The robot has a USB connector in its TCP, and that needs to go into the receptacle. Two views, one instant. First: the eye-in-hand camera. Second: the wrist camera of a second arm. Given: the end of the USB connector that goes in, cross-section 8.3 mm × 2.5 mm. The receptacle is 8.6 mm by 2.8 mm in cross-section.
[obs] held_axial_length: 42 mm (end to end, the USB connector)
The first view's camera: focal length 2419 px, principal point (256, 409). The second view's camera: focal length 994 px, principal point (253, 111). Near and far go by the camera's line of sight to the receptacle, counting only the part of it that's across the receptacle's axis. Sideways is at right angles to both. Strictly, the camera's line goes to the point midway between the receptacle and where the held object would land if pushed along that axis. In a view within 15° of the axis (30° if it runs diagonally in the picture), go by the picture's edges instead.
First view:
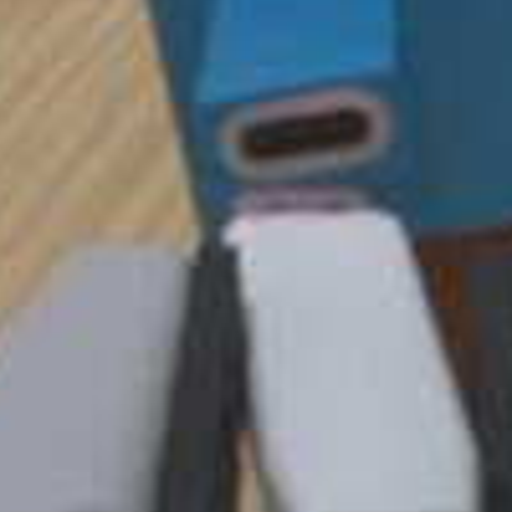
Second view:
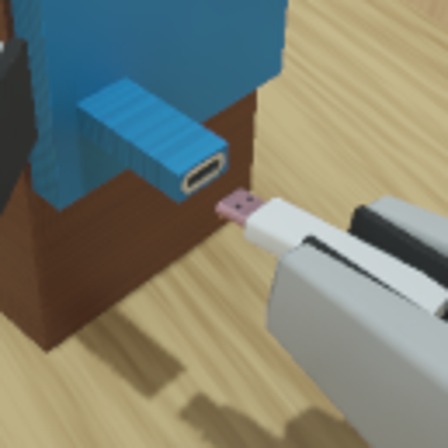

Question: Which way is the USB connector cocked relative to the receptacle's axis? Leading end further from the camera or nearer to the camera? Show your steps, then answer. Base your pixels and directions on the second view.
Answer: If it were straight, the USB connector would be seen about 61° from end-on
It's seen about 66° from end-on
Its tail end leans 66 - 61 = 5° further from the camera, so its leading end points nearer to the camera
Final answer: nearer
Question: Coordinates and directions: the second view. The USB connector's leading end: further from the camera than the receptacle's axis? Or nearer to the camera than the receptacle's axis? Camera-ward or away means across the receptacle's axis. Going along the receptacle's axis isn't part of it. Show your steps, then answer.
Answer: The second view: leading end at (228, 200), receptacle at (203, 172)
The first view: leading end at (300, 207), receptacle at (304, 135)
Let g be the gap along the axis, d the offset away from the second view's camera, and s the offset downward in the second view
s ≈ 1.6 mm
In the second view it looks 6.4 mm out along the axis: 0.86 g + 0.52 d = 6.4
In the first view it looks 0.1 mm across the axis (right is positive): 0.8 d - 0.6 s = 0.1
Solving: g = 6.6 mm, d = 1.3 mm
Final answer: further
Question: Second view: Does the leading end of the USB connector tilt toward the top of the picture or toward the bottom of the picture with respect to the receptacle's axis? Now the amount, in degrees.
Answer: down, 5 deg
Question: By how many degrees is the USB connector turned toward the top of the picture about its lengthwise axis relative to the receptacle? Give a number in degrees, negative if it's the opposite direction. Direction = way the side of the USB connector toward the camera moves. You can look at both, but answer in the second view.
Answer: +11
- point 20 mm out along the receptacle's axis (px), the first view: (294, 268)
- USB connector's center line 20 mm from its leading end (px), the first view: (335, 347)
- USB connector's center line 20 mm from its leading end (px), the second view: (322, 250)
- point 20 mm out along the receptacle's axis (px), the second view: (286, 228)
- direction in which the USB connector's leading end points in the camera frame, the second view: [-0.81, -0.39, 0.43]
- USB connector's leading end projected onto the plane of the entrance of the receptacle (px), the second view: (201, 182)
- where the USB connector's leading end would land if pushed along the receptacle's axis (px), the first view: (303, 165)
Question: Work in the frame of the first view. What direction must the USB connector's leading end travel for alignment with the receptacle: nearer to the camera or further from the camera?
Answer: nearer
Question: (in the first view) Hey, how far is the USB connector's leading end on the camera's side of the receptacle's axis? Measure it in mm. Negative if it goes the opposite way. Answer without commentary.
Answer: -2.0
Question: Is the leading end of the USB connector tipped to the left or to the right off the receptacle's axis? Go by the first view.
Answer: left
